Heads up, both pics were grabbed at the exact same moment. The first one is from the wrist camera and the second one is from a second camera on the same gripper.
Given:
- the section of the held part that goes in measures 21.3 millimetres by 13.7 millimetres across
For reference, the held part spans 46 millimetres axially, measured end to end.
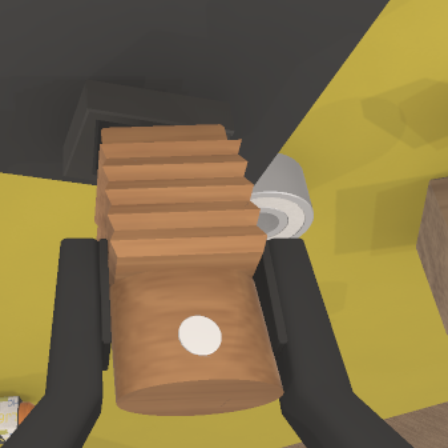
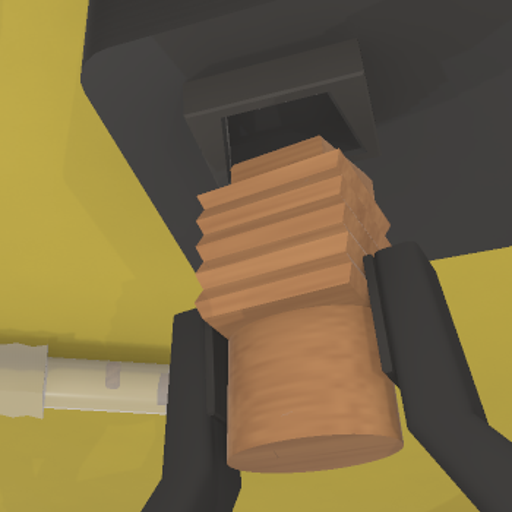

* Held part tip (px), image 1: (157, 150)
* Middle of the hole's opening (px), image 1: (145, 155)
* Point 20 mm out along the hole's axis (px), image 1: (154, 246)
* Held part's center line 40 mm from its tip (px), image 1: (193, 360)
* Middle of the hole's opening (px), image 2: (285, 137)
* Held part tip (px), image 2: (293, 173)
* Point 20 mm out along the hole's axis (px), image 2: (297, 241)
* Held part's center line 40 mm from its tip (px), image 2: (308, 412)
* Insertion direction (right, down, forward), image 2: [0.00, -0.81, 0.59]
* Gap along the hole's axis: 3.0 mm
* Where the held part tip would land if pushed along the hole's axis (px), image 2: (291, 159)
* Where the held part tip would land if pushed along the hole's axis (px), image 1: (156, 138)

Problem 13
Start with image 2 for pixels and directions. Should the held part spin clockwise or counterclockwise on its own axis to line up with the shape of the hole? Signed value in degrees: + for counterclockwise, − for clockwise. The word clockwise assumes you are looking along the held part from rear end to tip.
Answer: -12.2

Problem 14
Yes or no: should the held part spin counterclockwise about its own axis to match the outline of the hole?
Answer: No

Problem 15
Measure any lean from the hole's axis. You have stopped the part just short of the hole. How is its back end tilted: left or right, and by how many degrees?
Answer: Left, 2.2°

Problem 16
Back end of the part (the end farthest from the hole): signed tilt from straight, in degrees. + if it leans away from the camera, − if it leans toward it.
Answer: 1.8°

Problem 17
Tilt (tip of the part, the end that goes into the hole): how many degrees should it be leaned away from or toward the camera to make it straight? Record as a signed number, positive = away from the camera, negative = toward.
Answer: 1.8°

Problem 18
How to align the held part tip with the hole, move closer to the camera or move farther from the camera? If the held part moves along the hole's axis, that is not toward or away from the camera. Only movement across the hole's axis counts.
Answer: Closer

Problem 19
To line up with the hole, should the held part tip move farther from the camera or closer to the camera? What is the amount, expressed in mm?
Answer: Closer, 5.3 mm

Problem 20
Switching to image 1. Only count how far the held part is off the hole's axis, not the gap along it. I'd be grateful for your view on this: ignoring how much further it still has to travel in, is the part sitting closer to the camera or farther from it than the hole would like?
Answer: closer

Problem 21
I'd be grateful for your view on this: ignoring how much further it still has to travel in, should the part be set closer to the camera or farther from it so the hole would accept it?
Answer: farther
